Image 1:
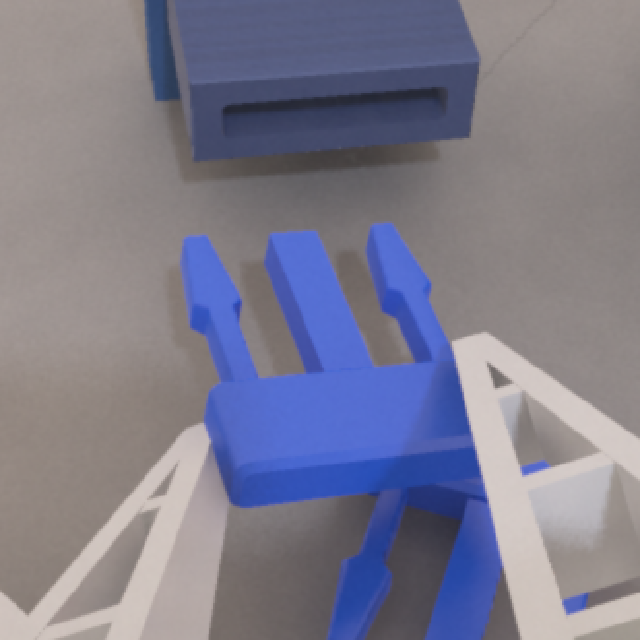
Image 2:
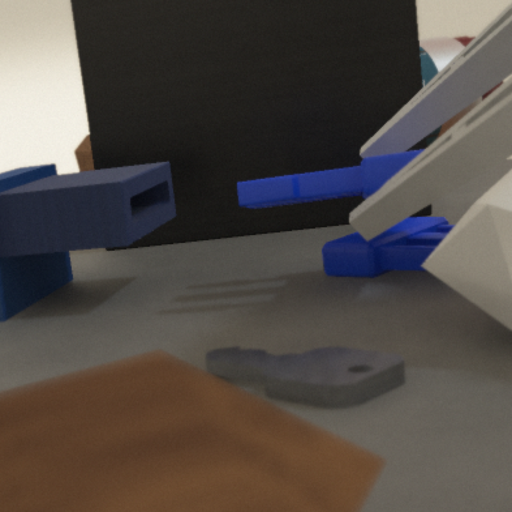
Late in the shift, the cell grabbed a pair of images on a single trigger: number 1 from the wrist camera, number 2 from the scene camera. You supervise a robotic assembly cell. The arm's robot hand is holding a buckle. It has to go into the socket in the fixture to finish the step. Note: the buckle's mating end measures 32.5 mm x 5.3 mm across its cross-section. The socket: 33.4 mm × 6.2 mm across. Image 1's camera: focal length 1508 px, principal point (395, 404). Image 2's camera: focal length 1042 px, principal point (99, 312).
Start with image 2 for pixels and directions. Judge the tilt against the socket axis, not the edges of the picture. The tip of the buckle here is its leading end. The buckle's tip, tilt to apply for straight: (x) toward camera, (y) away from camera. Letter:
y
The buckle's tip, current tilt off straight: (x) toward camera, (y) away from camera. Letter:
x
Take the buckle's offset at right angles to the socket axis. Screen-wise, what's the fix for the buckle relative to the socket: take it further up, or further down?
Take it further up on the screen.
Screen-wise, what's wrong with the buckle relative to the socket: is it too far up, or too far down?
It's too far down on the screen.
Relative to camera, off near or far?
Near
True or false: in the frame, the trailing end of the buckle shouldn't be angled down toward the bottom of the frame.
False
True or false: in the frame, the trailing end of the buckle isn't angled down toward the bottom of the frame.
True
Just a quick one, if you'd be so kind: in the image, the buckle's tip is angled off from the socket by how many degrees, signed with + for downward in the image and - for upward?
+1.7°
